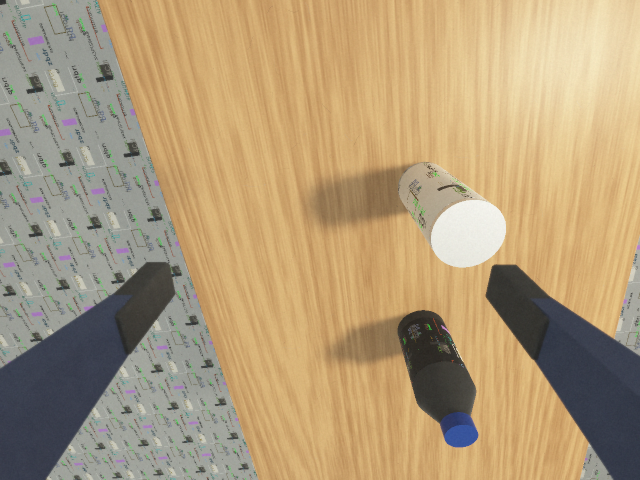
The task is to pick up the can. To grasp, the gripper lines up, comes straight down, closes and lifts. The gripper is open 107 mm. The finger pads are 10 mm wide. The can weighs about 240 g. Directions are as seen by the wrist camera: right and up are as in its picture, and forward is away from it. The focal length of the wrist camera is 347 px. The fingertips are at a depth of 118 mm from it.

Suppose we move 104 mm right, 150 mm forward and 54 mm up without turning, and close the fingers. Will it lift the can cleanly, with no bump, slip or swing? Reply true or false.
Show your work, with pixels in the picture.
Open fingertips: [388, 188] and [528, 188]
Their height above the table: 103 mm
Way in: clear.
The fingers overlap it by 31 mm from their tips.
They meet a corner or a slope.
That's too steep for friction to hold.
Answer: false

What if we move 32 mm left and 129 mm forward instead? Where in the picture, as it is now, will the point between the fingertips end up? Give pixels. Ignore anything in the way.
[279, 259]

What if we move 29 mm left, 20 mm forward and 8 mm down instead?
[255, 293]
